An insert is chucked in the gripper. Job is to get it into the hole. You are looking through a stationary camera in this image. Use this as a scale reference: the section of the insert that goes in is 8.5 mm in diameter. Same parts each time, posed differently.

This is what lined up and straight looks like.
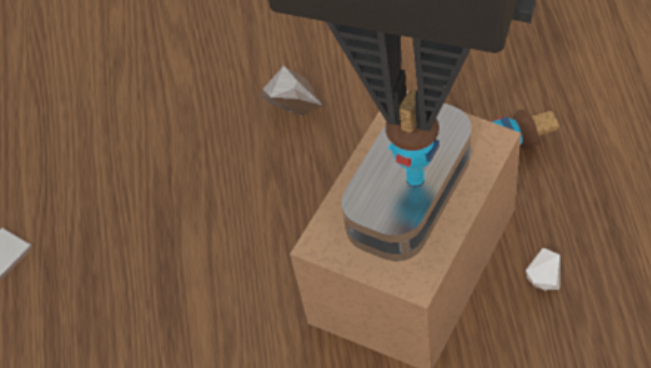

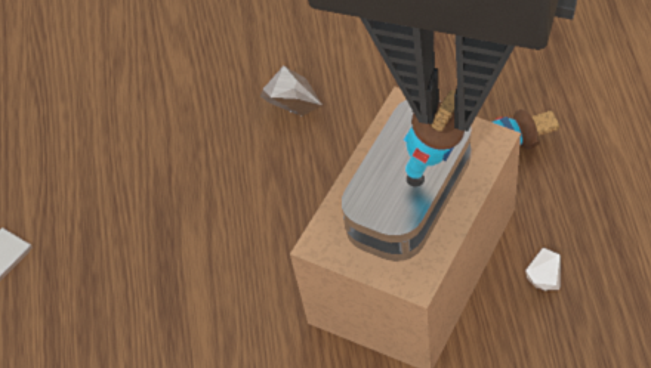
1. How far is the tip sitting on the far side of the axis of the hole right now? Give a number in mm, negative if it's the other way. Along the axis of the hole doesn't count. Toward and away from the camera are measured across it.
-1.8
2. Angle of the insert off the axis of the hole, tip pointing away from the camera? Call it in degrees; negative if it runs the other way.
5
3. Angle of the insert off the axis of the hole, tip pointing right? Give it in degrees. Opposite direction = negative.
-17
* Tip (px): (414, 170)
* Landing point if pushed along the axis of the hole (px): (414, 182)
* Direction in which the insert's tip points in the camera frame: [-0.37, 0.42, 0.83]
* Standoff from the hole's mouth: 9.2 mm

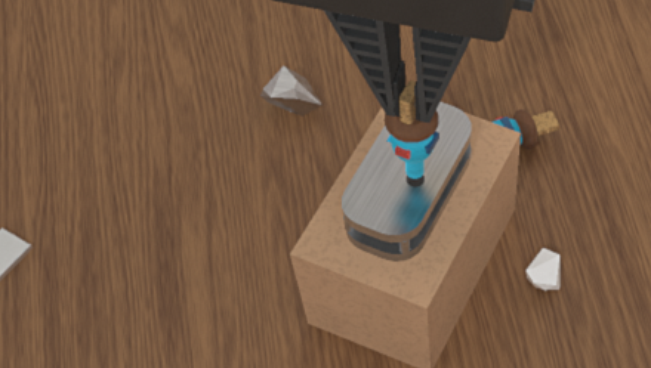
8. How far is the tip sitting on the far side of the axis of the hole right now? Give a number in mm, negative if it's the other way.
0.0
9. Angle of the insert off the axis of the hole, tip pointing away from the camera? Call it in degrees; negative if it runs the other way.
0
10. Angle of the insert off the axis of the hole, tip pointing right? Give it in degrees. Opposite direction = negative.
0
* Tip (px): (415, 171)
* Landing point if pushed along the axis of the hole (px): (415, 179)
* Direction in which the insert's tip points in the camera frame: [-0.07, 0.49, 0.87]
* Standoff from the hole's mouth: 6.1 mm

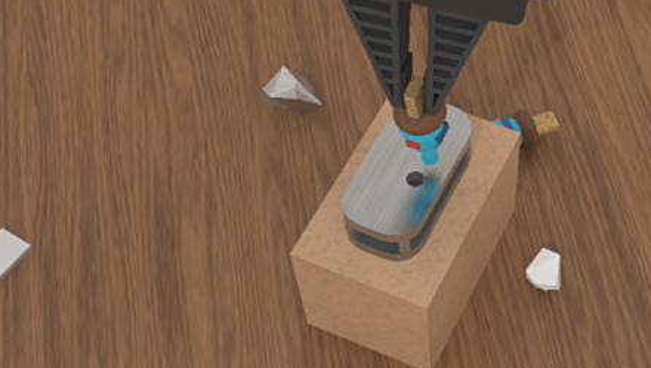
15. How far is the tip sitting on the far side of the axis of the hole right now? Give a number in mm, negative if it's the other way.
5.7
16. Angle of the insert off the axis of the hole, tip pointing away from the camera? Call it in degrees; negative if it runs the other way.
5
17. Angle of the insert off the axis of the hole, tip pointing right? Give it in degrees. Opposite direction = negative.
5
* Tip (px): (430, 158)
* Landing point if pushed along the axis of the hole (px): (430, 168)
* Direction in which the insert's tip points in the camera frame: [0.01, 0.42, 0.91]
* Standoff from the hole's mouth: 8.0 mm

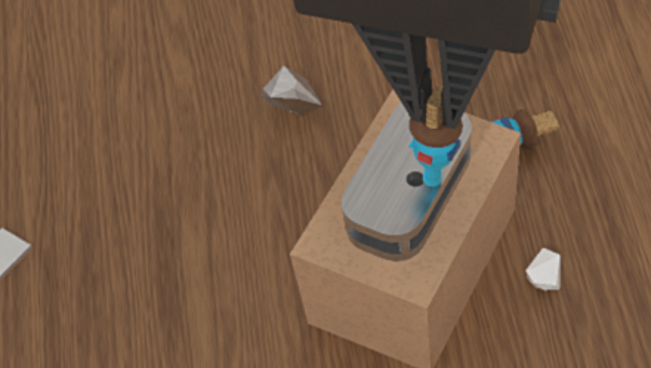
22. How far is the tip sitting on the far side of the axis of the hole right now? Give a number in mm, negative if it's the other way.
-1.6
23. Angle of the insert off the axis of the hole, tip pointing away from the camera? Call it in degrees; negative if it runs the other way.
-3
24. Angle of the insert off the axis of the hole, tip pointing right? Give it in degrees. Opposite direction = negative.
-4
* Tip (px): (432, 179)
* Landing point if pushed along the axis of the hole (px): (432, 181)
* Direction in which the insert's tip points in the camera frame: [-0.13, 0.53, 0.84]
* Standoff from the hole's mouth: 1.2 mm

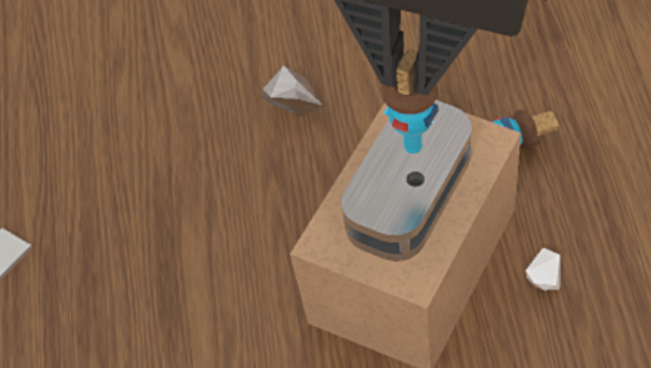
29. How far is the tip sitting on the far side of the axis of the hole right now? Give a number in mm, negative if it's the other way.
-1.6
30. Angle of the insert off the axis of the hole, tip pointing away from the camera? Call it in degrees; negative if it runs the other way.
0
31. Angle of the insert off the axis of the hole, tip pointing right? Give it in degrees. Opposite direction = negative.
0
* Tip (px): (413, 146)
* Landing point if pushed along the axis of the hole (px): (415, 181)
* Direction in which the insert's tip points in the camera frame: [-0.07, 0.49, 0.87]
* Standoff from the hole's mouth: 27.5 mm

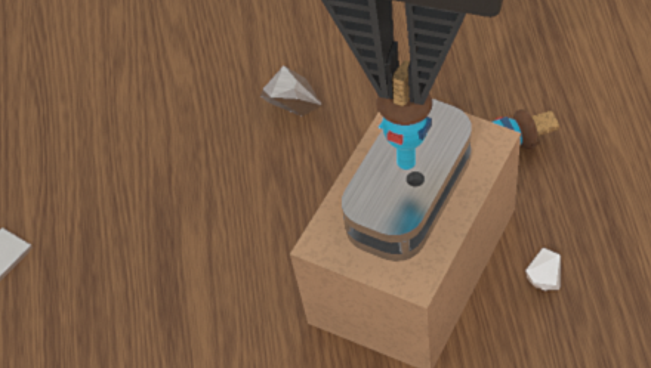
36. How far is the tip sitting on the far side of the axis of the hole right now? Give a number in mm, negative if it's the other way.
-3.1
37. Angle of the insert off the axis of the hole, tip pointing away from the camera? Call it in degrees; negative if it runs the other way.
-5
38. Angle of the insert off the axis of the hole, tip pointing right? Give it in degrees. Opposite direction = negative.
-2
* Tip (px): (406, 163)
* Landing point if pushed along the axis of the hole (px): (407, 185)
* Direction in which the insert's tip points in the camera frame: [-0.09, 0.57, 0.82]
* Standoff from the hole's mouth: 17.4 mm

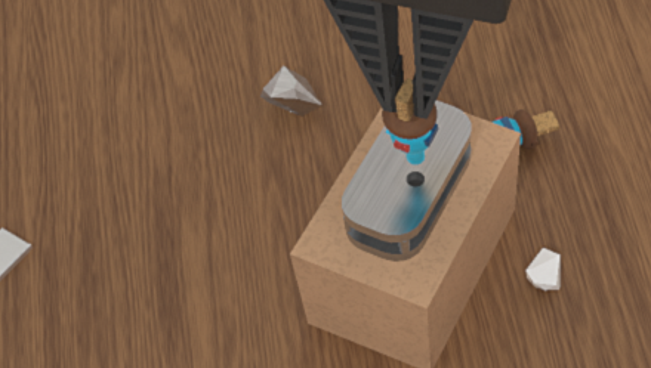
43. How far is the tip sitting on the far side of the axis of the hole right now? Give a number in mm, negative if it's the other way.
3.1
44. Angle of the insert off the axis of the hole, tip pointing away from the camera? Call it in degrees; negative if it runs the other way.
8
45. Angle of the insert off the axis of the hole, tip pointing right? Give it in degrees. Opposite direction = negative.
2
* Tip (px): (415, 157)
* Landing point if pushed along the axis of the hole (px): (416, 173)
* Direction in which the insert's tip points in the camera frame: [-0.05, 0.37, 0.93]
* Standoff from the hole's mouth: 13.0 mm
